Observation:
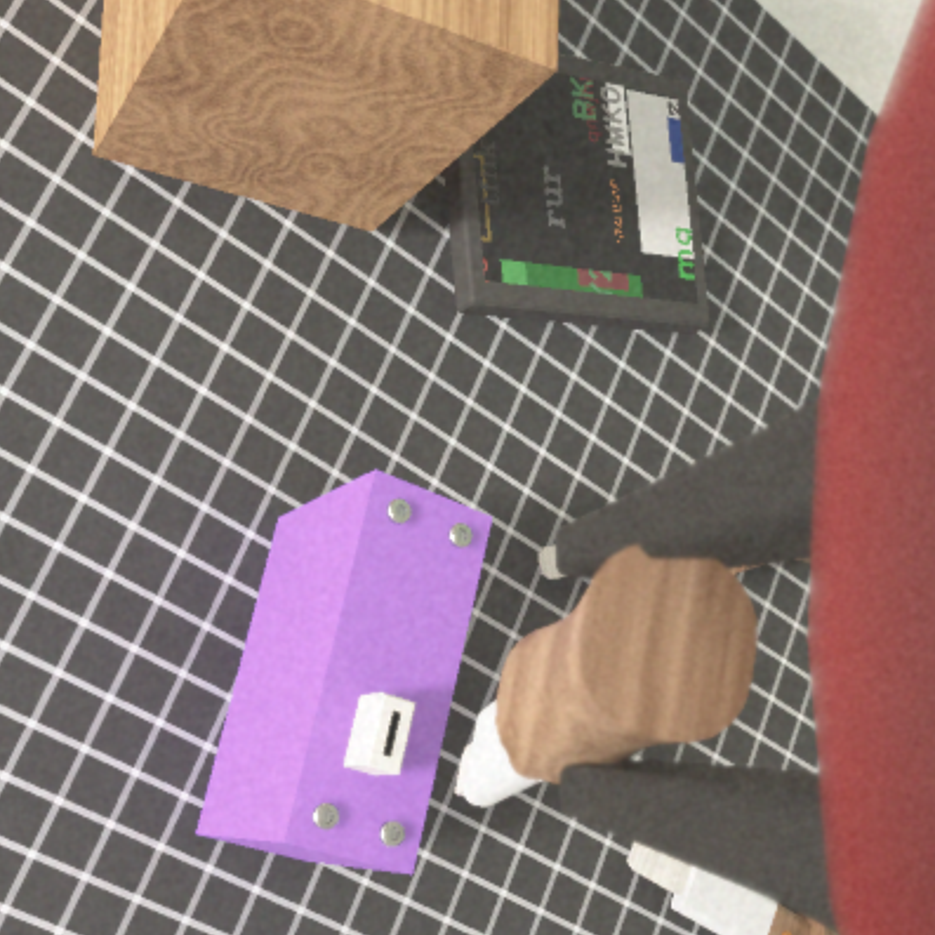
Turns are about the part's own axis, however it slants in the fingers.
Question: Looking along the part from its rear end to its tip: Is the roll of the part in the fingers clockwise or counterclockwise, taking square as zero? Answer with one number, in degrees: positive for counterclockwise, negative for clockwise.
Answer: -15

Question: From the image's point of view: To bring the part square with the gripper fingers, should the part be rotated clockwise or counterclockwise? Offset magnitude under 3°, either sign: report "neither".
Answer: counterclockwise
